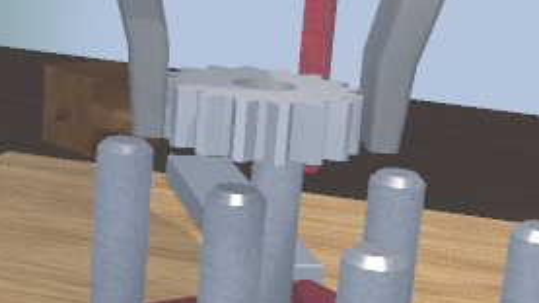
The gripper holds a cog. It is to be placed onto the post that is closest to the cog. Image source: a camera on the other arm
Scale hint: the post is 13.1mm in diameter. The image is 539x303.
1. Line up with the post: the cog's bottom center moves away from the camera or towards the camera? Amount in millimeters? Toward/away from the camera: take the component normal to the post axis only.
0 mm

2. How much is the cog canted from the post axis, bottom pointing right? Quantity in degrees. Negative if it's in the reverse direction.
0

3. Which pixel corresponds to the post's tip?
(237, 188)

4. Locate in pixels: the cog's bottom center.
(259, 140)

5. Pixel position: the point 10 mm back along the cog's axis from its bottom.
(263, 93)

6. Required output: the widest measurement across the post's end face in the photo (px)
43 px

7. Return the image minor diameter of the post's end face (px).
11 px

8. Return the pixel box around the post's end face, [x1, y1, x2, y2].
[215, 183, 258, 194]

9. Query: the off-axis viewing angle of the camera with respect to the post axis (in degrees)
75 deg

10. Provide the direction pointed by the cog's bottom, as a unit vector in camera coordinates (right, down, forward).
[-0.10, 0.95, 0.29]

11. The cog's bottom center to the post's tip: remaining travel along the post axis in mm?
11 mm

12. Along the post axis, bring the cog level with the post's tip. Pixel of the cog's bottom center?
(255, 189)
